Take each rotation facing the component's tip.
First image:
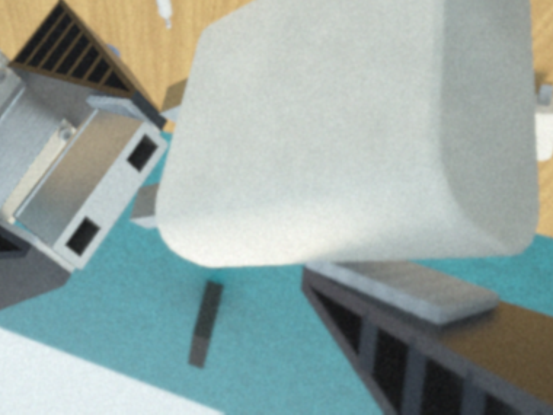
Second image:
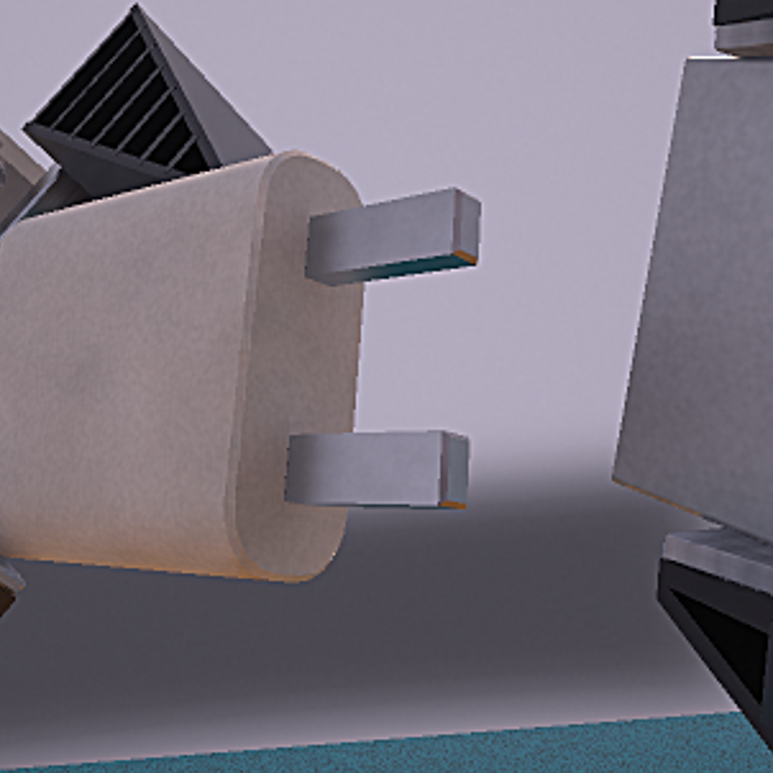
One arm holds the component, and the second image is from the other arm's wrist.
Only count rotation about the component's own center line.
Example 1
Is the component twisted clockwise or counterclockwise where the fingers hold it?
Counterclockwise
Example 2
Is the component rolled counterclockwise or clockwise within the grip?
Counterclockwise
